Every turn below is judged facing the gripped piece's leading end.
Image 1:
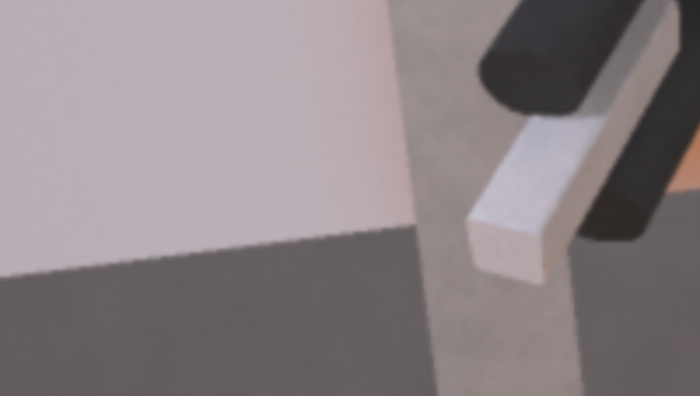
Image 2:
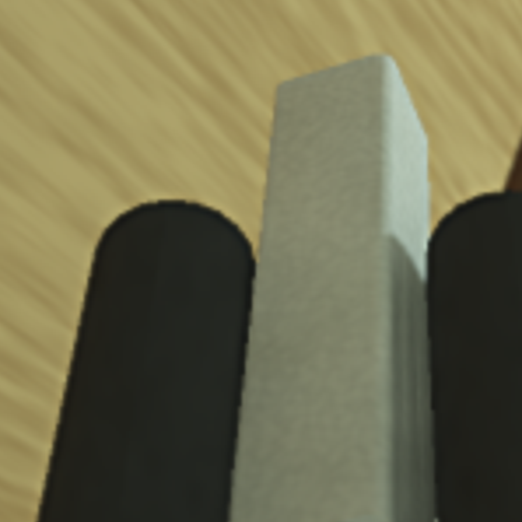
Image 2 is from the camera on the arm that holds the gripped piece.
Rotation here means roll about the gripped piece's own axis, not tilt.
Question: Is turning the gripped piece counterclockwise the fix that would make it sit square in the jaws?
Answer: yes
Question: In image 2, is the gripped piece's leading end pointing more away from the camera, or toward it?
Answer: away
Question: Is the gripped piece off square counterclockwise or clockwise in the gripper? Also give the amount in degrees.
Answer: 18° clockwise
